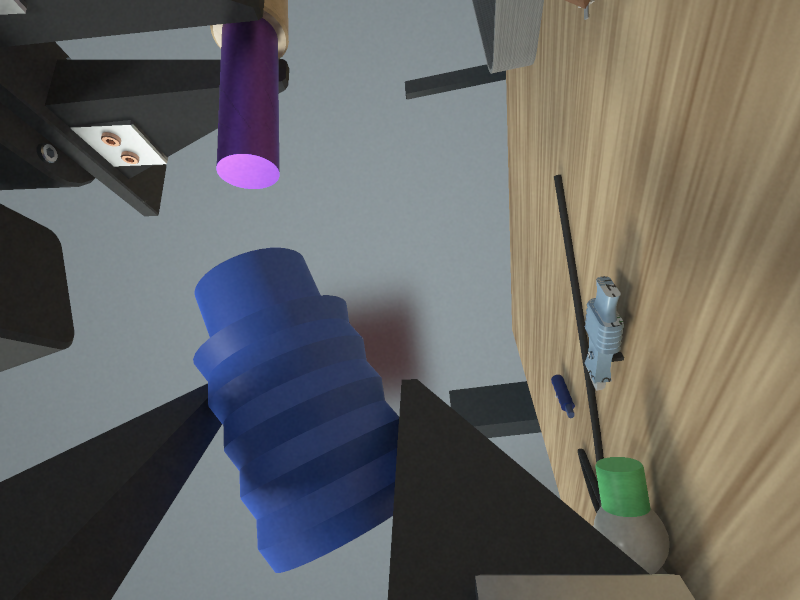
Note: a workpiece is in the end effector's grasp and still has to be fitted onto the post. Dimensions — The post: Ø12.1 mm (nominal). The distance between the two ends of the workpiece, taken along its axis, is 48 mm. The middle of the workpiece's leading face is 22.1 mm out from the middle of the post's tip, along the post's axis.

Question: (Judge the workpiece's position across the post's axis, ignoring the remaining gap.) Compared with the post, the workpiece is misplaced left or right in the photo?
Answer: Right
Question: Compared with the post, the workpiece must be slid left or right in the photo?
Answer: Left
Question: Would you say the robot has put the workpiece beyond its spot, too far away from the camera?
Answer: Yes
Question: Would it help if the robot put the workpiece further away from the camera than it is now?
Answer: No
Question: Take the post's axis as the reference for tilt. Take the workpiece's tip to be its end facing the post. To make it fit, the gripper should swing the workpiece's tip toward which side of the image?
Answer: Right
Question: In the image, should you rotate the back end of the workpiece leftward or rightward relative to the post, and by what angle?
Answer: Leftward, 19.5°
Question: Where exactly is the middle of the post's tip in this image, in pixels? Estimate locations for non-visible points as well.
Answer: [248, 172]
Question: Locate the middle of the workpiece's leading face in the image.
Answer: [252, 278]
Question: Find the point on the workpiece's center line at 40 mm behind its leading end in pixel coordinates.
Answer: [334, 478]
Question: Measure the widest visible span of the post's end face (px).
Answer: 63 px
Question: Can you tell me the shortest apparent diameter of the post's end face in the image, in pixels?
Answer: 34 px
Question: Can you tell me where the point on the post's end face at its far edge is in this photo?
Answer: [248, 188]
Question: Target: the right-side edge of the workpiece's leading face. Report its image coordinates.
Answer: [303, 264]
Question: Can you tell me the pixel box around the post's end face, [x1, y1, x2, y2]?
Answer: [216, 153, 279, 189]
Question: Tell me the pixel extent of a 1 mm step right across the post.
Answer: 5.2
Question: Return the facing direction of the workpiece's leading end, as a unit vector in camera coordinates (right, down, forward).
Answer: [-0.44, -0.86, 0.27]
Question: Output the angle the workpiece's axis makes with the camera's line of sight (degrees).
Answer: 64.1 degrees
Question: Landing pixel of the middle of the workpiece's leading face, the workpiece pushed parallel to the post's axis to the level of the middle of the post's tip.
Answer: [253, 179]
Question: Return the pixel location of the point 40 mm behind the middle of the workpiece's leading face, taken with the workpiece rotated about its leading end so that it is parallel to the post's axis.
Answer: [250, 504]
